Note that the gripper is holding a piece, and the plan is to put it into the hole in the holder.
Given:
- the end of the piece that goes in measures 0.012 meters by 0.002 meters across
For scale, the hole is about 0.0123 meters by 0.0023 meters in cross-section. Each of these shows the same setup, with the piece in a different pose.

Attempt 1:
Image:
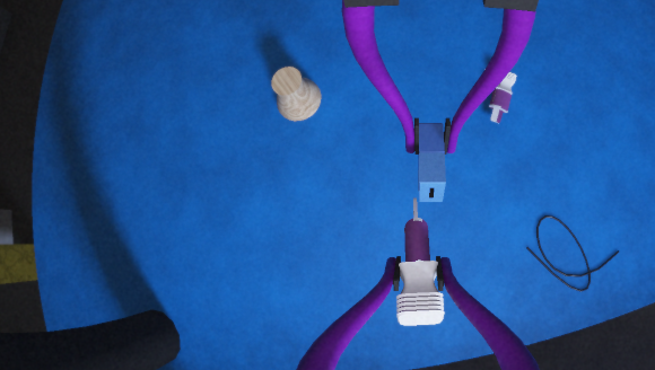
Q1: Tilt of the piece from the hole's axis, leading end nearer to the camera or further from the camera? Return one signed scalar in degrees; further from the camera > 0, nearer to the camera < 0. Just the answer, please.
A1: 11
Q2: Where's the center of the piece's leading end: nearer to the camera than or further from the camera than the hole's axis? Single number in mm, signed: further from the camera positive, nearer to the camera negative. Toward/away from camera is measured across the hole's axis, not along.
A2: 9.4
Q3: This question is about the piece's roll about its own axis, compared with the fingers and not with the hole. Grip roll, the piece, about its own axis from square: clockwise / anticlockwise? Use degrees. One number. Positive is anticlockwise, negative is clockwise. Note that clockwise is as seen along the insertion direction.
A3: 0
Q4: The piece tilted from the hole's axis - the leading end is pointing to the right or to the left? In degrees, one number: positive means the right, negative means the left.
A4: -3
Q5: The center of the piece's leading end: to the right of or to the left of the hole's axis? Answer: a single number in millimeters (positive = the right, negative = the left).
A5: -8.8
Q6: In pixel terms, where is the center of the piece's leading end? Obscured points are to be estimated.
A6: (414, 203)
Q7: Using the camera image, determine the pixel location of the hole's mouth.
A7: (431, 193)
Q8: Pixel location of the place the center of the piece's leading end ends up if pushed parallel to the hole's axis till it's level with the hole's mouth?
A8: (415, 200)
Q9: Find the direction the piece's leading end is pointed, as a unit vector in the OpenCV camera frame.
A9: [-0.02, -0.81, 0.59]
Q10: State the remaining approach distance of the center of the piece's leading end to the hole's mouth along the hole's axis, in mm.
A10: 1.7 mm

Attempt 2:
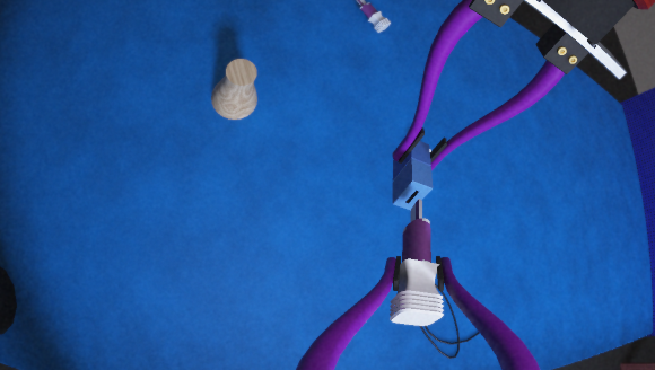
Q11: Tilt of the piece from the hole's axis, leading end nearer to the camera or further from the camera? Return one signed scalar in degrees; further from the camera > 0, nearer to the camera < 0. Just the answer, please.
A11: -3
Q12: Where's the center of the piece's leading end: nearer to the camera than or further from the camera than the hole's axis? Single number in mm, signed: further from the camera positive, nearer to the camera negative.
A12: -3.2
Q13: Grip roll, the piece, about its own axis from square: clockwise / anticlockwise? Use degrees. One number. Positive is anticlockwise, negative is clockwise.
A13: -23
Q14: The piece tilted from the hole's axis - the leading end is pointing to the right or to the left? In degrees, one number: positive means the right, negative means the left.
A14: 2
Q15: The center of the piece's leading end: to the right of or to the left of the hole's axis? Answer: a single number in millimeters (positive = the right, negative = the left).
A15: 2.2
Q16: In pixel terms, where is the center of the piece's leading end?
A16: (416, 203)
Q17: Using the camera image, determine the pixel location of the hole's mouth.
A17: (412, 197)
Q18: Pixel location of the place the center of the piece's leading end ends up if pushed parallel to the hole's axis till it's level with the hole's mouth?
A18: (415, 193)
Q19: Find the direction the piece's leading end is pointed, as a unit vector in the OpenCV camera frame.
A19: [0.02, -0.80, 0.60]
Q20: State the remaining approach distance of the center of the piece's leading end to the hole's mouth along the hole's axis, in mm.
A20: 7.5 mm
